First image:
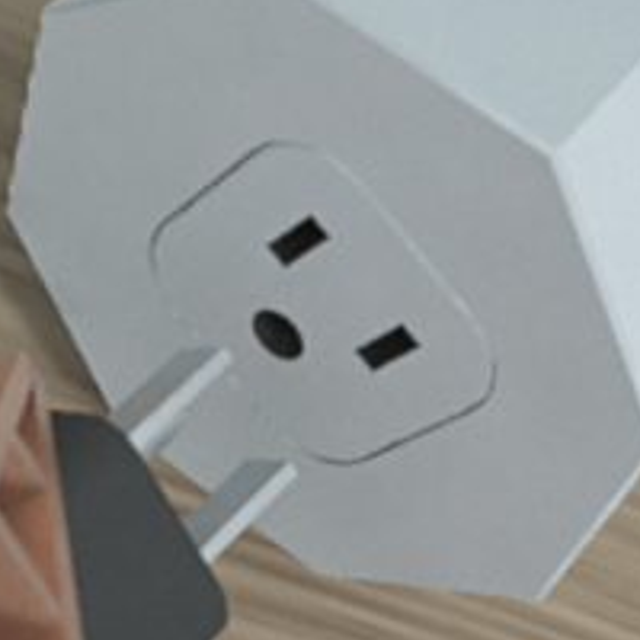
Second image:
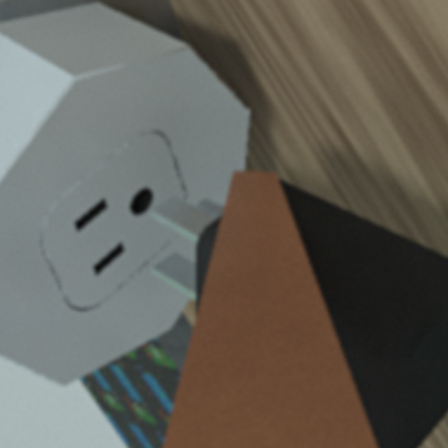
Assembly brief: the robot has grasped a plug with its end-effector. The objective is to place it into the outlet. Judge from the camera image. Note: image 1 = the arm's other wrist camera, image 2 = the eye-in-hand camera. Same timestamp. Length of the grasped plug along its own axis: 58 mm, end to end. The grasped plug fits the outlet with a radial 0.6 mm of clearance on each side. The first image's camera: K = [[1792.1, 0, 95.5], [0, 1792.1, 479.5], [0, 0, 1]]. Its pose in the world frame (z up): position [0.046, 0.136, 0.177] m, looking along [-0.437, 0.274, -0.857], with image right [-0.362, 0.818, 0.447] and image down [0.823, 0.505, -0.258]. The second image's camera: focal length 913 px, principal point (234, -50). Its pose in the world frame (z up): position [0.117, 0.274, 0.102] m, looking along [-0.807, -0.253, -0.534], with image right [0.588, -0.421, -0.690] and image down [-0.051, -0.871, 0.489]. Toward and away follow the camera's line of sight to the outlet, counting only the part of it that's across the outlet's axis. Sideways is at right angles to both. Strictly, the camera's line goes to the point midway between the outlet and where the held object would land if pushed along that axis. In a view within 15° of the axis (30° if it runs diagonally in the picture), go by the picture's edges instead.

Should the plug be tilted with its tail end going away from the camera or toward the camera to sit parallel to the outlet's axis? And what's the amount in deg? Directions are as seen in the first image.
toward, 5 degrees
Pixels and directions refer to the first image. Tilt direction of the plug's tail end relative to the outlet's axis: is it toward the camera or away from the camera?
away
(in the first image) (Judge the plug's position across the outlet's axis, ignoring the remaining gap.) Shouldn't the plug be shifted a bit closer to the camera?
Yes
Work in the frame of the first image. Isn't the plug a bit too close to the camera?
No
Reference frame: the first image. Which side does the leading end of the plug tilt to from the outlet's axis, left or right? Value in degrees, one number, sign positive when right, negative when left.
2
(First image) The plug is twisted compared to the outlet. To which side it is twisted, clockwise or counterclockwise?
Clockwise
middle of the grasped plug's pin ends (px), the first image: (206, 408)
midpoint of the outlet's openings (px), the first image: (311, 314)
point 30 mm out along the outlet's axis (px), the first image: (115, 514)
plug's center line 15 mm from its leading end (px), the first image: (101, 509)
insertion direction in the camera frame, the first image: [0.61, -0.61, 0.50]
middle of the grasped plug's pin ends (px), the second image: (180, 222)
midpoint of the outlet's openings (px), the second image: (119, 220)
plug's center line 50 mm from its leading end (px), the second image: (402, 344)
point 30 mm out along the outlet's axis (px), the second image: (222, 294)
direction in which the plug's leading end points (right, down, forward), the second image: [-0.75, -0.21, 0.62]
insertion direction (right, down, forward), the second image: [-0.69, -0.24, 0.68]
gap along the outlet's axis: 11 mm
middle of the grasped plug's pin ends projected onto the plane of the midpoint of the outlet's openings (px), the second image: (144, 198)
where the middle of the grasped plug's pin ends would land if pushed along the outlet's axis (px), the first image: (274, 340)
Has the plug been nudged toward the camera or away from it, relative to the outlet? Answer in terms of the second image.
Away from it
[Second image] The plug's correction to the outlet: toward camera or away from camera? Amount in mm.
Toward camera, 3 mm.
